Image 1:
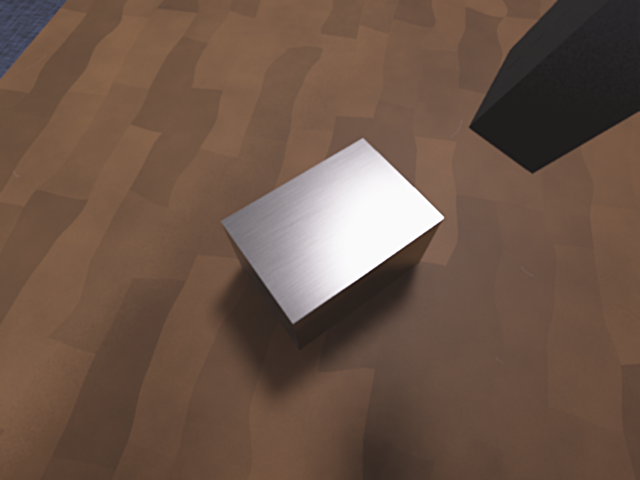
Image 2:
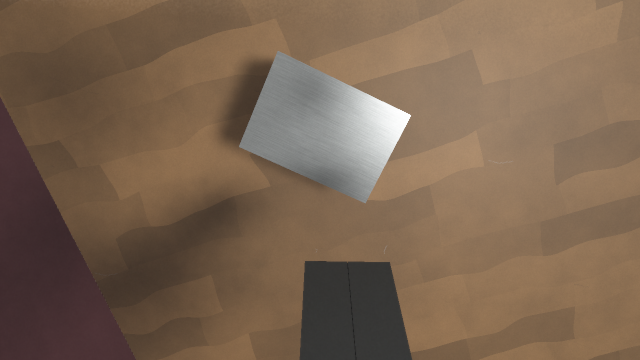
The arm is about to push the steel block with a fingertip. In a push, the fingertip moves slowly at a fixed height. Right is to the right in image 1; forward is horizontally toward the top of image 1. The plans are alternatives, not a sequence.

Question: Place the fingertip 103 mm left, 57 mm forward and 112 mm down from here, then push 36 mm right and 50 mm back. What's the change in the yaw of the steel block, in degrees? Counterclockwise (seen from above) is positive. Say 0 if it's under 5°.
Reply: 39

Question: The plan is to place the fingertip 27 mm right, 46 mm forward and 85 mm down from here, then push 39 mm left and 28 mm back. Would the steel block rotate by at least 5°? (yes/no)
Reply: yes

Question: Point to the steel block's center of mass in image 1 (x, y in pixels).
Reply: [331, 244]

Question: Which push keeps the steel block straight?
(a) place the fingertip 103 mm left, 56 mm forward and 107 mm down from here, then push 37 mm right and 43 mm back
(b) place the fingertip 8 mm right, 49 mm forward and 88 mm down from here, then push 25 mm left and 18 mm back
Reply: (b)

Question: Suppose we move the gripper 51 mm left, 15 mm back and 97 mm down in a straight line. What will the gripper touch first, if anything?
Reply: The steel block

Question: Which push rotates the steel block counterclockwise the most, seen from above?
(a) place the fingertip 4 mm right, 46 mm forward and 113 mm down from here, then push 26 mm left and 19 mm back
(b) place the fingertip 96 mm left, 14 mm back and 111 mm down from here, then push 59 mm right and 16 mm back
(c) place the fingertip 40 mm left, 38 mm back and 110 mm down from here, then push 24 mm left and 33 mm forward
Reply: (b)

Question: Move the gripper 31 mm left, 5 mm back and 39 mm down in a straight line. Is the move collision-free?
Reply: Yes.

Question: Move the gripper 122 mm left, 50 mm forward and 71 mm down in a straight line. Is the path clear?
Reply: Yes.

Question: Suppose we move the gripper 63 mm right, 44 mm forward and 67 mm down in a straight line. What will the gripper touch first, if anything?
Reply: Nothing
